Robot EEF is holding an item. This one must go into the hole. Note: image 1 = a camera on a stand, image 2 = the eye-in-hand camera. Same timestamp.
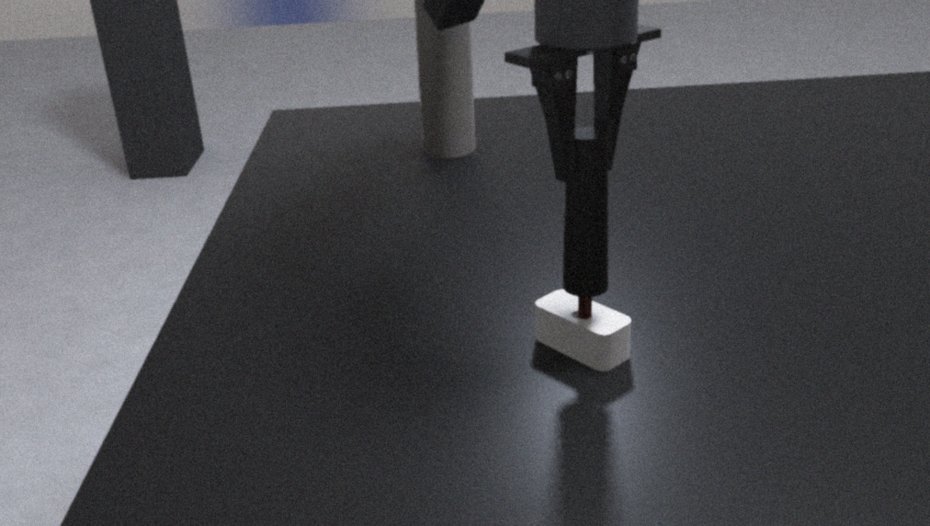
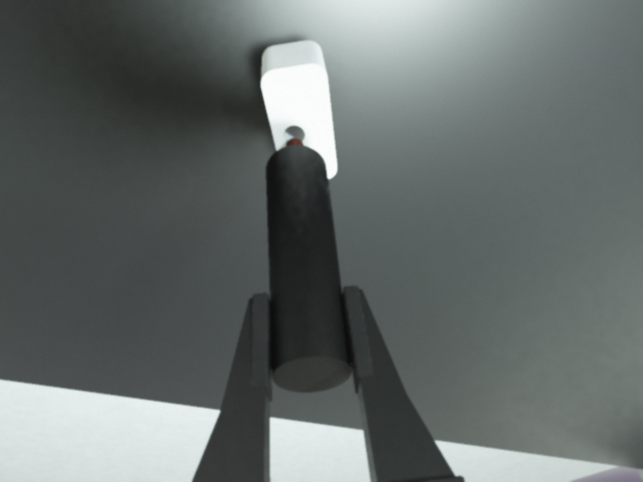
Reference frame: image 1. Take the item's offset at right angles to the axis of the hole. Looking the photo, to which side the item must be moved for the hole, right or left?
Left
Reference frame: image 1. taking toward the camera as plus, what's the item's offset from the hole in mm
+4.3 mm
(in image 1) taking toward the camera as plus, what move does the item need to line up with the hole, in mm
-4.3 mm
